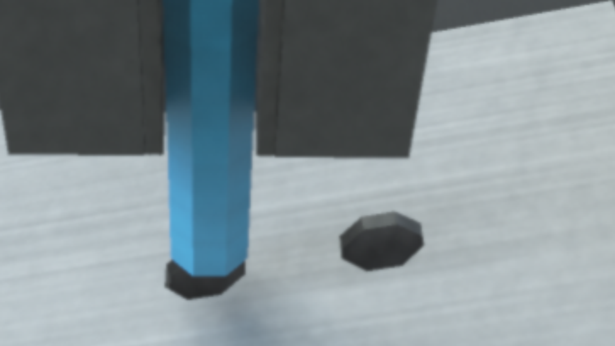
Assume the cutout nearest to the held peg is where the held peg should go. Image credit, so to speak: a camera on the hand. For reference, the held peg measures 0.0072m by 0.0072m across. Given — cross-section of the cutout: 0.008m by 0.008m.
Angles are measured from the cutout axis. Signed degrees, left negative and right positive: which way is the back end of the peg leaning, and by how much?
+11°
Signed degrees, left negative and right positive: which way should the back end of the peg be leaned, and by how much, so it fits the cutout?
-11°
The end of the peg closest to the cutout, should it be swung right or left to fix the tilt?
It should be swung right.
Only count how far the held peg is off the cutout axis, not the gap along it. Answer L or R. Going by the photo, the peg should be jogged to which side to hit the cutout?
L
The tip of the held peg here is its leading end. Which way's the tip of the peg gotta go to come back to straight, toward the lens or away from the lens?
Toward
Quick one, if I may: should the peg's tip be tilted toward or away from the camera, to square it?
Toward
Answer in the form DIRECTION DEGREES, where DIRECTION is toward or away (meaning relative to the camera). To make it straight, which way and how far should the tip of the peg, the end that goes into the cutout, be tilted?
toward 13
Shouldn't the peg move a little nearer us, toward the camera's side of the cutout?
No
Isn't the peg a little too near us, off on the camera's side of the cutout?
Yes
